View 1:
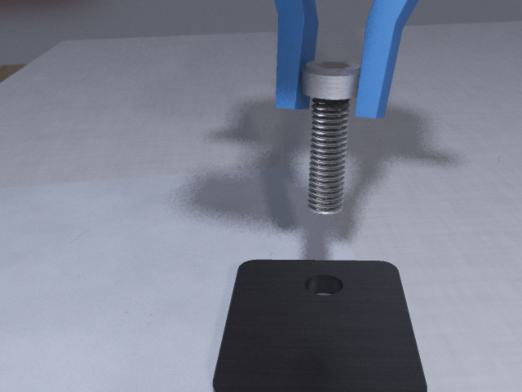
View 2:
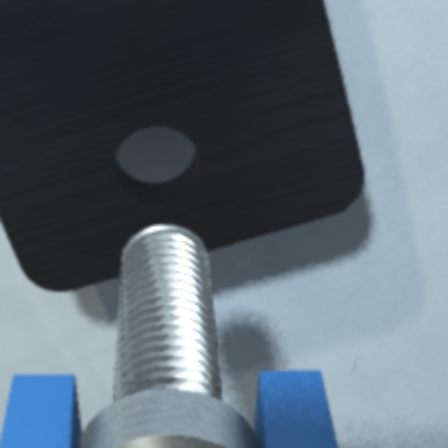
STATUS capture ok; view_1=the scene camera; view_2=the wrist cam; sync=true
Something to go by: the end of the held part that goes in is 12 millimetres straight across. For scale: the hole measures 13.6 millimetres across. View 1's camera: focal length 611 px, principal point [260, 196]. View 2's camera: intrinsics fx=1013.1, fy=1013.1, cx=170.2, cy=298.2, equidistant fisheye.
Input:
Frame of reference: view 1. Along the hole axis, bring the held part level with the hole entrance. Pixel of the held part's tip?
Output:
[324, 284]

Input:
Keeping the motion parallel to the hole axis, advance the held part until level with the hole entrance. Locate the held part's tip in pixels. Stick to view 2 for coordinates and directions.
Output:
[155, 166]

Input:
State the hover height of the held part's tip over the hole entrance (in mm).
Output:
30 mm

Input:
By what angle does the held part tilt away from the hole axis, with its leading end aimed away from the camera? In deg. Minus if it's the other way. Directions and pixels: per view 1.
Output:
1

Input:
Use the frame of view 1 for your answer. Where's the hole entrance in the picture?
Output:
[323, 284]

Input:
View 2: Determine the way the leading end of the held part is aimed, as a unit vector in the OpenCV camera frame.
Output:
[-0.01, -0.54, 0.84]

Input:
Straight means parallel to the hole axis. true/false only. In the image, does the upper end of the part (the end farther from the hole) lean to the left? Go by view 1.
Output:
false

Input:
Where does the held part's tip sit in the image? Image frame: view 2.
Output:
[165, 261]

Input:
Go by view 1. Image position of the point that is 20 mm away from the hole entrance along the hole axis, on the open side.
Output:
[324, 234]

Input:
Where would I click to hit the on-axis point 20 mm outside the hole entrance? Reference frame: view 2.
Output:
[163, 226]

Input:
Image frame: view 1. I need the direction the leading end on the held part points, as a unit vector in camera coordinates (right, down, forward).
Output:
[-0.01, 0.91, 0.41]

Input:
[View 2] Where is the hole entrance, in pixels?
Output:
[157, 166]

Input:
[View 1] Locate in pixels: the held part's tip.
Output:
[325, 207]
